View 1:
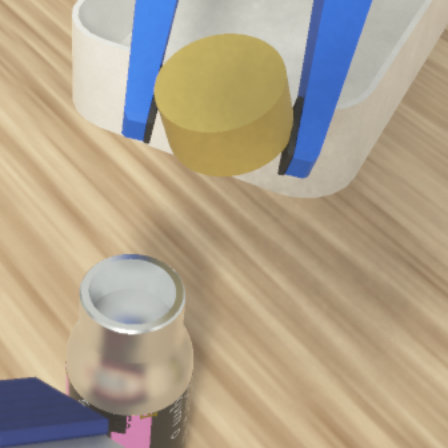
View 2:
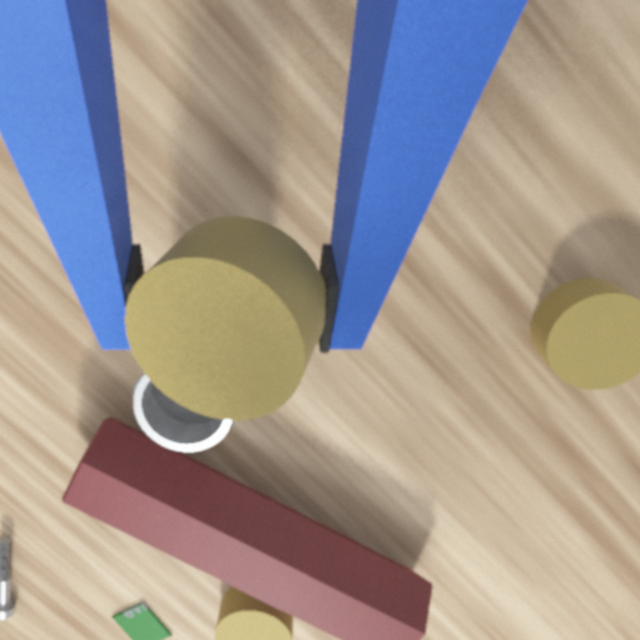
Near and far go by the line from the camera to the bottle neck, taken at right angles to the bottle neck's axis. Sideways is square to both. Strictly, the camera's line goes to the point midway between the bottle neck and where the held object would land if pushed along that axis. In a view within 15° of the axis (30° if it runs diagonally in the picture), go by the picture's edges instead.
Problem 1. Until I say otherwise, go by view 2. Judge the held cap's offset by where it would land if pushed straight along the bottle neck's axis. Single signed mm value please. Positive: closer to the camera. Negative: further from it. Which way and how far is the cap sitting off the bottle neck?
44
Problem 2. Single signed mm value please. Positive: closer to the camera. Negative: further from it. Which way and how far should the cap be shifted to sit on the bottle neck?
-44
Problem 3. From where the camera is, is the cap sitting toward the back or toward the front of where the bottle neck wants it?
front
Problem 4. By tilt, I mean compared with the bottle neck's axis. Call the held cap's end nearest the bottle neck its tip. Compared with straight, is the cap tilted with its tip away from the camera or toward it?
It's tilted with its tip toward the camera.
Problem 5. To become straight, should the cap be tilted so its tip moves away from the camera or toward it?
It should be tilted so its tip moves away from the camera.
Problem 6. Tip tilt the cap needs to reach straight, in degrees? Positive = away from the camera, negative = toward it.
+15.8°
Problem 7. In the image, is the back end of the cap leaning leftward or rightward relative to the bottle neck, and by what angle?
Leftward, 7.5°
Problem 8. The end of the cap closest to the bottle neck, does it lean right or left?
It leans right.
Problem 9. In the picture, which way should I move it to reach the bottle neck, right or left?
left
